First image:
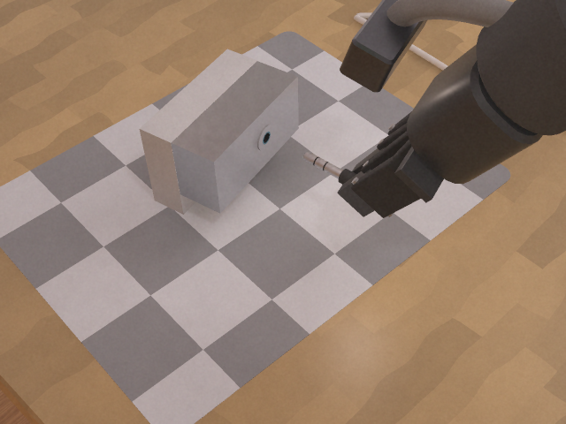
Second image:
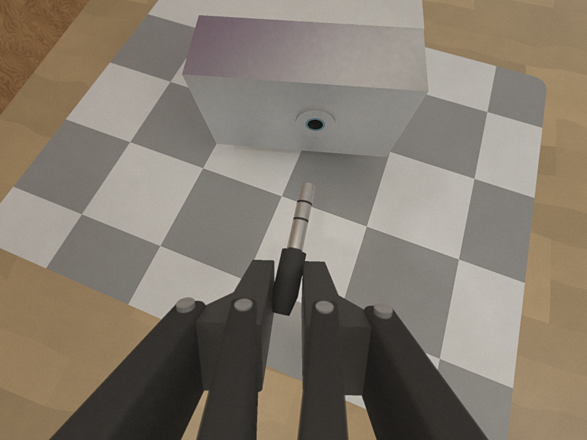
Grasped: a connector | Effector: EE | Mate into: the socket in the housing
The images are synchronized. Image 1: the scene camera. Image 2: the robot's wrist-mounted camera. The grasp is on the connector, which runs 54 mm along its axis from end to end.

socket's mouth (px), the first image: (266, 137)
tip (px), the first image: (305, 155)
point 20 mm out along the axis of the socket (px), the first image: (292, 148)
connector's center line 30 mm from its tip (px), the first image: (343, 175)
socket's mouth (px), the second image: (315, 124)
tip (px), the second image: (308, 183)
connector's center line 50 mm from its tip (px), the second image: (283, 304)
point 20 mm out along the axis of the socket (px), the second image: (312, 162)
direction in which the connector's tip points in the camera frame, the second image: [0.21, -0.93, 0.29]
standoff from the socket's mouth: 30 mm
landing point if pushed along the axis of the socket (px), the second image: (313, 124)
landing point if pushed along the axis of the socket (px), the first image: (265, 138)
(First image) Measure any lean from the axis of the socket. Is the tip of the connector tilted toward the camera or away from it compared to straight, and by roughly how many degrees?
Away from the camera, 4°
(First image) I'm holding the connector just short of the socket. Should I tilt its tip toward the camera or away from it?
Toward the camera.
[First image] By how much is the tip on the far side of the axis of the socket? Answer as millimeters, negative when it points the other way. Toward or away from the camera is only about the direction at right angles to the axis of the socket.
-1
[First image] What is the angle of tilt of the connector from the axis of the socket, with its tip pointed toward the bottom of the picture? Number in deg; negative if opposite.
-5
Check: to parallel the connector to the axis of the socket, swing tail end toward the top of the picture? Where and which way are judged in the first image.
yes
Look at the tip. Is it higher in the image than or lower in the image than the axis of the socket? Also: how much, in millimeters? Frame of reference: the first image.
lower, 1 mm
